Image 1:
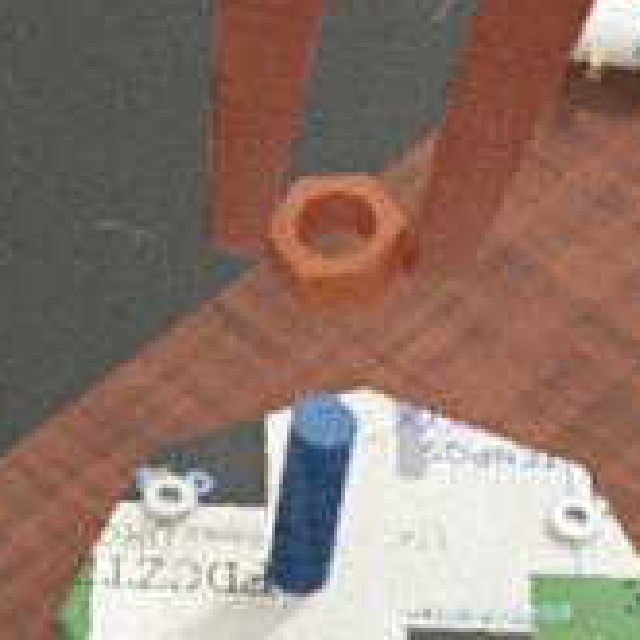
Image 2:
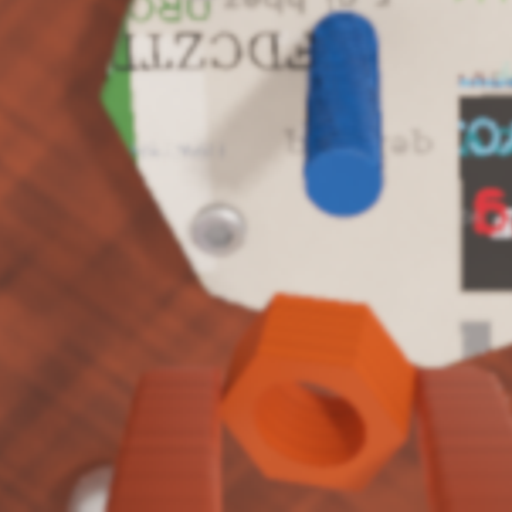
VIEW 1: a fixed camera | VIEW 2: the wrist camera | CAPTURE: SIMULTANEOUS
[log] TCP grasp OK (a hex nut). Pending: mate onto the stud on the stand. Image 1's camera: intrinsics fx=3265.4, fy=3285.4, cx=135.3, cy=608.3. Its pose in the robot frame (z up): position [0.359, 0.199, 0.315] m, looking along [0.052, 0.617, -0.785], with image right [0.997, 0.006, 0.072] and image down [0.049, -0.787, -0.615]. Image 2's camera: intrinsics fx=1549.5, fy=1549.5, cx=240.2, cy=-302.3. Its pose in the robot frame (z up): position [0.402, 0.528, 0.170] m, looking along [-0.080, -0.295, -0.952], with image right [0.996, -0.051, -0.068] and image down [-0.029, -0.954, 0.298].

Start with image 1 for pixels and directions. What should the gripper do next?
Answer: Tilt the hex nut's tail end 9 deg right and 8 deg away from the camera, pivoting on its leading end. Move the hex nut 1.3 mm right and 0.5 mm towards the camera. Then guide it straight on.
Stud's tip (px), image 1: [324, 419]
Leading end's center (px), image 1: [338, 265]
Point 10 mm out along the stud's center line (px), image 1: [335, 358]
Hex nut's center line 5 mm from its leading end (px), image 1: [336, 235]
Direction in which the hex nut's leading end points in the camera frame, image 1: [0.10, 0.52, 0.85]
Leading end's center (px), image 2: [325, 355]
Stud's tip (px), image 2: [343, 185]
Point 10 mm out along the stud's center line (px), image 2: [342, 252]
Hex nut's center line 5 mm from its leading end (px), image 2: [313, 405]
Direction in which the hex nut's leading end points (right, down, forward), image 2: [0.23, -0.40, 0.88]
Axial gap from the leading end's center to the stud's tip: 23.7 mm
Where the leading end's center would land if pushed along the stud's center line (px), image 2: [329, 178]
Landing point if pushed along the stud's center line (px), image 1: [313, 414]
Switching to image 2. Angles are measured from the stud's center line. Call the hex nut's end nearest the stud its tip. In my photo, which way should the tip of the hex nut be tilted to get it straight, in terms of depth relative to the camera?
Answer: Away from the camera
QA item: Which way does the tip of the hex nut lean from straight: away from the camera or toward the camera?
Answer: The tip leans 7° toward the camera.
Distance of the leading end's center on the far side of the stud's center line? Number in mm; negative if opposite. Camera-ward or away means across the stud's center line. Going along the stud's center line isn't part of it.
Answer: -0.7
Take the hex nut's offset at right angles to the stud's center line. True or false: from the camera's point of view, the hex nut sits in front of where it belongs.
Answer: True
